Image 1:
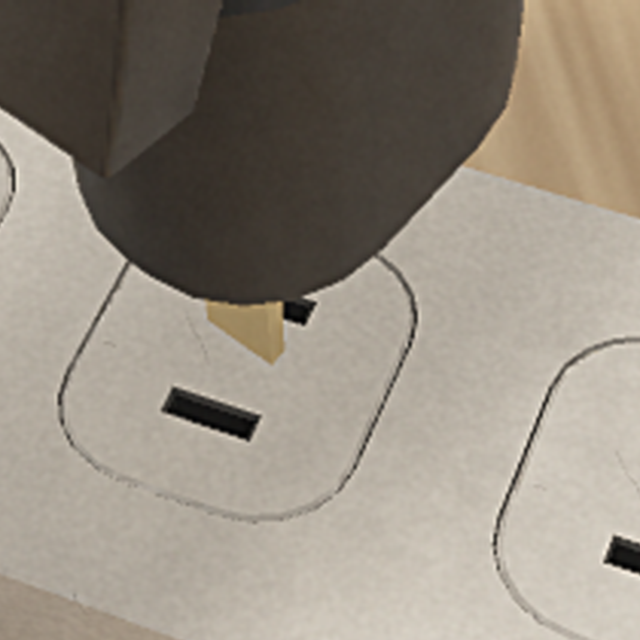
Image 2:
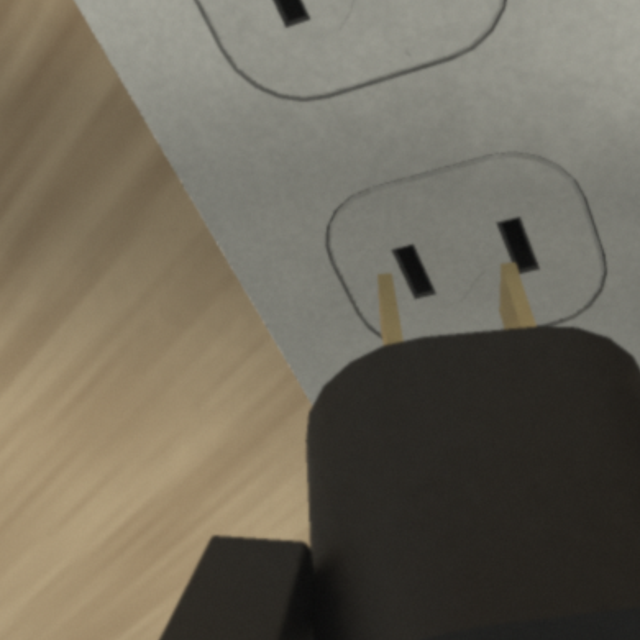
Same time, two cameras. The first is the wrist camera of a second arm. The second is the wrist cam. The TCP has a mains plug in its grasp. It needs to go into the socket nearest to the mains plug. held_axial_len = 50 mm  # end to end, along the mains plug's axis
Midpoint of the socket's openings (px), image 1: (239, 356)
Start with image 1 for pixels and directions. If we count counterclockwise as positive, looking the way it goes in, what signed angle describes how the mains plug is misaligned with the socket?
-20°
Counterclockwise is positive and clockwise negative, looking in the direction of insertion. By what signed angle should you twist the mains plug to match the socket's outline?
+20°
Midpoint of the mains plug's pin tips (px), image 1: (301, 279)
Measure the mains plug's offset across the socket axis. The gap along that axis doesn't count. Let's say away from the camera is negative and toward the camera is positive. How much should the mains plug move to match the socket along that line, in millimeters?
-1.0 mm
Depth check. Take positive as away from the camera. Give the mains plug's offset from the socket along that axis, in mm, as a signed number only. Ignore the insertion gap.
-1.0
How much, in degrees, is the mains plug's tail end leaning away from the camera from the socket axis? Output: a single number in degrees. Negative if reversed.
-11
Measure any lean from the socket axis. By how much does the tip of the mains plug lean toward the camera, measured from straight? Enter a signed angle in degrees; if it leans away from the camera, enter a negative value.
-11°
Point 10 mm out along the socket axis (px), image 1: (250, 270)
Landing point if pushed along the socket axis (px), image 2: (453, 231)
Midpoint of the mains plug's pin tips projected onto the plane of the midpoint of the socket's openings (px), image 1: (286, 371)
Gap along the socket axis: 10.8 mm
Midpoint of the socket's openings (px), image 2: (465, 259)
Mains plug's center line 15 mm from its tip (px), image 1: (296, 159)
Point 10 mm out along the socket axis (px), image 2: (459, 314)
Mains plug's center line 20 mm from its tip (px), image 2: (478, 426)
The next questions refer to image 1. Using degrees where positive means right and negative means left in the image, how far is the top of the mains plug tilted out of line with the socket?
-7°
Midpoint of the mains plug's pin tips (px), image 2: (446, 290)
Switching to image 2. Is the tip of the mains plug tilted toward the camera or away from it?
away
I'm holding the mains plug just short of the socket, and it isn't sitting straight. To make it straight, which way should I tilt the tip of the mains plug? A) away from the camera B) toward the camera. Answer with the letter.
B
